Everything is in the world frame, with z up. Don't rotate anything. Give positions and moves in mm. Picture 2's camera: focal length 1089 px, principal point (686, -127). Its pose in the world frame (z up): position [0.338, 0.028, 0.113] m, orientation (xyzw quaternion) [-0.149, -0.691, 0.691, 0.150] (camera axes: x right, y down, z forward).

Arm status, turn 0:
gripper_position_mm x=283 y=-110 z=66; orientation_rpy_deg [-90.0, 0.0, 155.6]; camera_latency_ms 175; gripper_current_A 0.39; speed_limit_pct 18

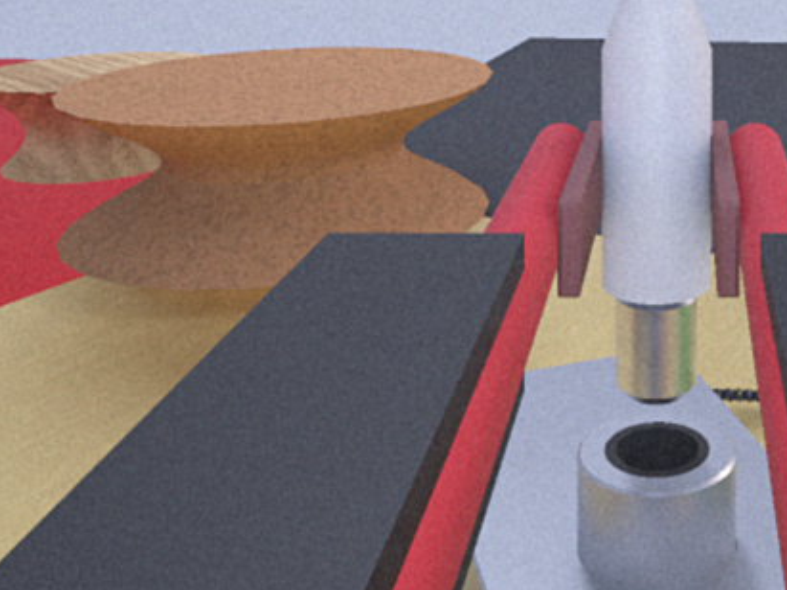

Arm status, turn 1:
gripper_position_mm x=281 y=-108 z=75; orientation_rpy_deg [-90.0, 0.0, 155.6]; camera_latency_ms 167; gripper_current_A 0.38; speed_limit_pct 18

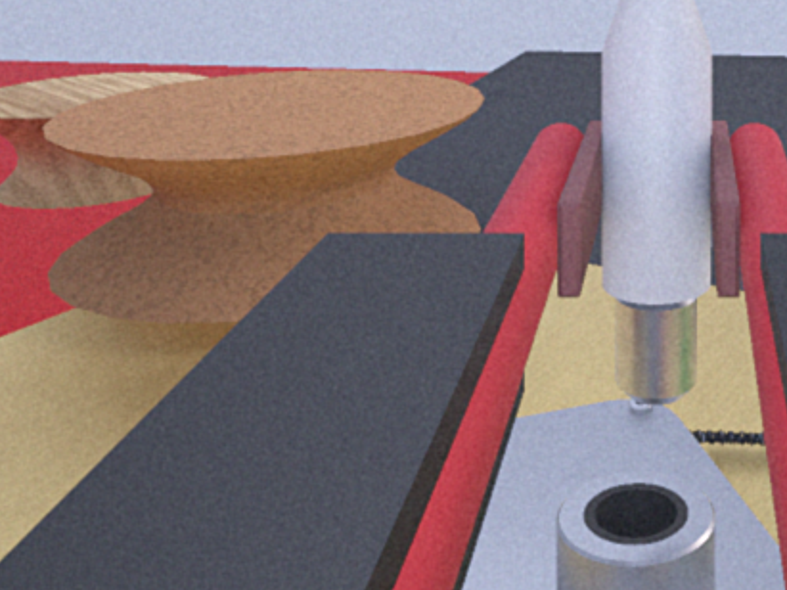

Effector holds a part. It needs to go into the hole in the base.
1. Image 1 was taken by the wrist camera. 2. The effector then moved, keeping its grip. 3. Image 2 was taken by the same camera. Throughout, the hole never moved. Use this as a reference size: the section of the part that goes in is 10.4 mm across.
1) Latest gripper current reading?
0.38 A
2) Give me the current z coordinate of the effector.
75
